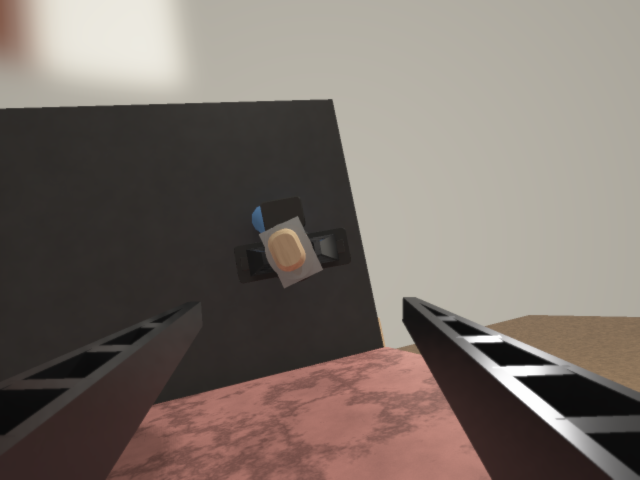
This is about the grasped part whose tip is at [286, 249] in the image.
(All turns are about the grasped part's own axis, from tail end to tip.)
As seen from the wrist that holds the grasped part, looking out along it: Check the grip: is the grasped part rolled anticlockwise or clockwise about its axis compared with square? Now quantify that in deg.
15 deg clockwise
